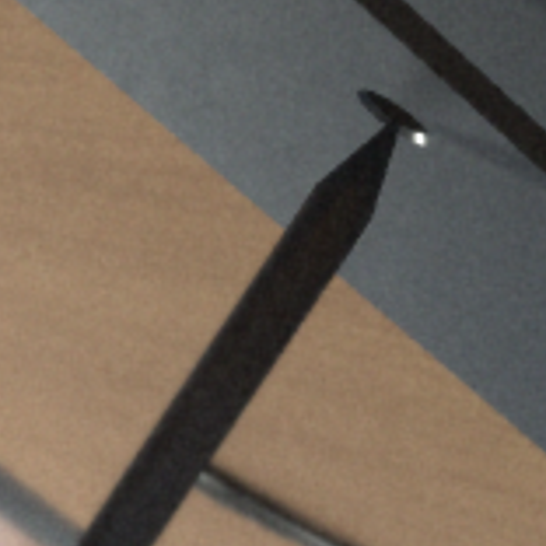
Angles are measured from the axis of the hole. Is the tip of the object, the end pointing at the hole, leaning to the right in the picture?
No

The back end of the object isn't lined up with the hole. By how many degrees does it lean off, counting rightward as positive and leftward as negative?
+2°

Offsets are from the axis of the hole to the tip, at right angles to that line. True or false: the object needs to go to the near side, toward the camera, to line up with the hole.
False
